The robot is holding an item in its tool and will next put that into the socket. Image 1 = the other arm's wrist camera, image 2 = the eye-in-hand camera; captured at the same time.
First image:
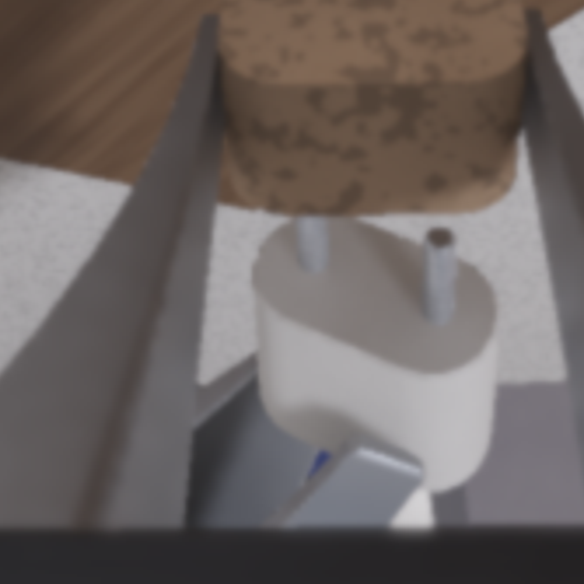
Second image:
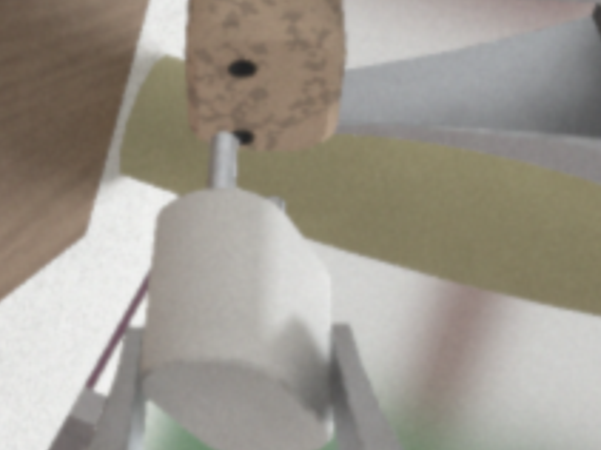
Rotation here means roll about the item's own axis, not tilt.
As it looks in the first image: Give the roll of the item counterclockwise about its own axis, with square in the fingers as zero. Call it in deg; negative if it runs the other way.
-26
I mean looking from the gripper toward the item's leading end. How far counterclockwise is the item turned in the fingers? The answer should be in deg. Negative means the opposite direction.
26
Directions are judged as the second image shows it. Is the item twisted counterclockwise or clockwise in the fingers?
Counterclockwise
